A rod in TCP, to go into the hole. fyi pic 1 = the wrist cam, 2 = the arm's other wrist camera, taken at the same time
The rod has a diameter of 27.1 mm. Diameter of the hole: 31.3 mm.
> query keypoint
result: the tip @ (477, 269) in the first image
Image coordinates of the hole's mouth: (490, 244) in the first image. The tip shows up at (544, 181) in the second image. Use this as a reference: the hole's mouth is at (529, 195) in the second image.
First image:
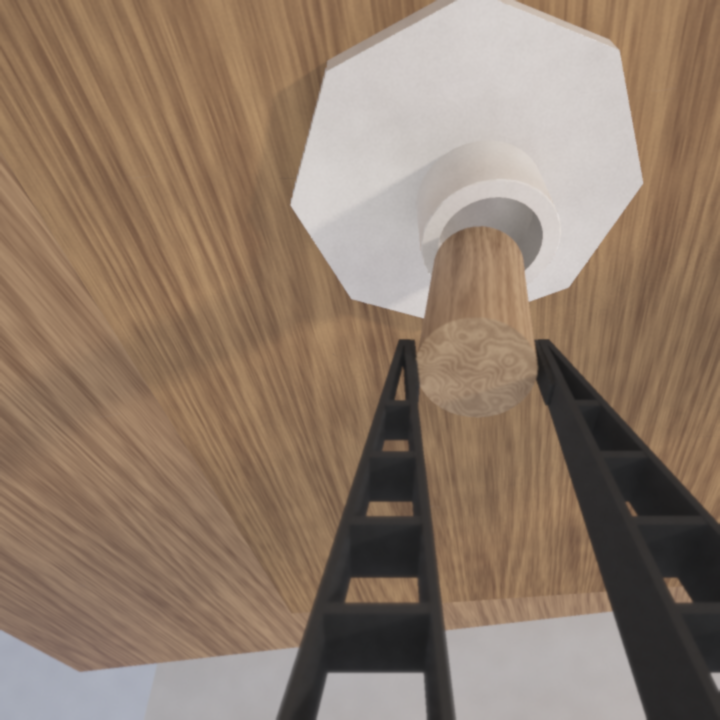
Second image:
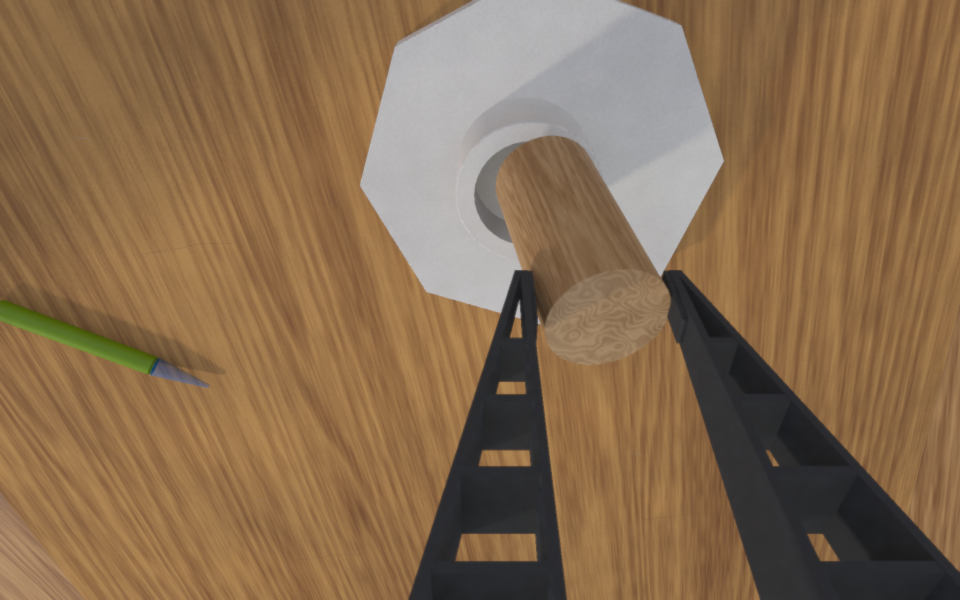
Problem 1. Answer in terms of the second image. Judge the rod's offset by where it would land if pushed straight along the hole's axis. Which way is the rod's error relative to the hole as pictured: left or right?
Right
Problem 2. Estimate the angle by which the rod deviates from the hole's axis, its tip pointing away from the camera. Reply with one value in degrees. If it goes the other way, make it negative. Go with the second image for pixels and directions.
-13
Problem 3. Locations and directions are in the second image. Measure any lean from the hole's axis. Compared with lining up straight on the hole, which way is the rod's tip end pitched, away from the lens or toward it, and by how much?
Toward the lens, 13°
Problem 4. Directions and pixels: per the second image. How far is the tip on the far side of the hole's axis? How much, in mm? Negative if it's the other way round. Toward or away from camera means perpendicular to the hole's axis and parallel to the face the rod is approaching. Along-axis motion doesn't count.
-4.8
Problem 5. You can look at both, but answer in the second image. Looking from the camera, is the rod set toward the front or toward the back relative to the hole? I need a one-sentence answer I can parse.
It is set toward the front.
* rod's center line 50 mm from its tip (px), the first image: (475, 357)
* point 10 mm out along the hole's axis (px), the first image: (495, 263)
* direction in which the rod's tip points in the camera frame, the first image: [0.17, -0.55, 0.82]
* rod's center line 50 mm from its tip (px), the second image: (600, 303)
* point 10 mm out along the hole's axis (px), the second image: (532, 209)
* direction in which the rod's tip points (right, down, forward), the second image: [-0.17, -0.66, 0.74]
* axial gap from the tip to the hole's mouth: 4.5 mm
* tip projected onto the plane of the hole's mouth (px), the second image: (543, 175)
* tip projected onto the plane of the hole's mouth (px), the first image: (475, 260)
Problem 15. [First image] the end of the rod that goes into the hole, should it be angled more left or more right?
left
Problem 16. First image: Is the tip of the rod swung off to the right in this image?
Yes.
